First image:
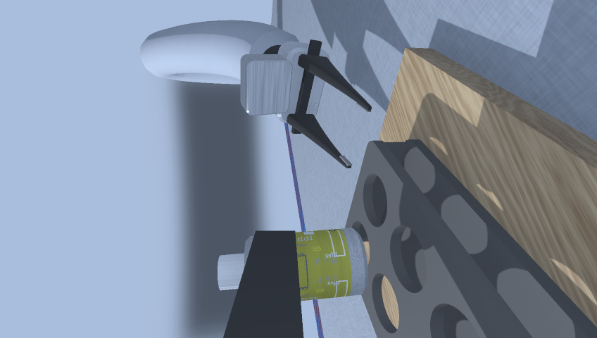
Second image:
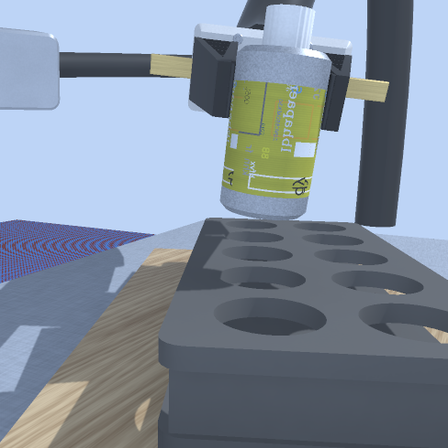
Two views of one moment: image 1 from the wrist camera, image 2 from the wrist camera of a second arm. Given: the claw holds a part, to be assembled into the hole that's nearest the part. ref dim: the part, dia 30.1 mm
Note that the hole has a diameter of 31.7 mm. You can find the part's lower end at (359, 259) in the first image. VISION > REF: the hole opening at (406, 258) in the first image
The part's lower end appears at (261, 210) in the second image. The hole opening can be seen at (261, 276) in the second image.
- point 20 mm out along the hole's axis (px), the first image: (368, 262)
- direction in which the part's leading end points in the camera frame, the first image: [0.99, -0.06, 0.09]
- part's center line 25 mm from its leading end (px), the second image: (272, 138)
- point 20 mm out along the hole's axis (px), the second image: (264, 222)
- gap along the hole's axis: 0.0243 m
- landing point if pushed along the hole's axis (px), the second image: (258, 277)
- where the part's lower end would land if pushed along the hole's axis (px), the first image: (406, 254)
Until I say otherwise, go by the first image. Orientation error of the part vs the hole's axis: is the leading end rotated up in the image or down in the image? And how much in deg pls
down, 1 deg
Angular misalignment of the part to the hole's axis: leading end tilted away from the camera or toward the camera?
toward
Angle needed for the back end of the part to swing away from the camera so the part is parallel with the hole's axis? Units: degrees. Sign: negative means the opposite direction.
-7
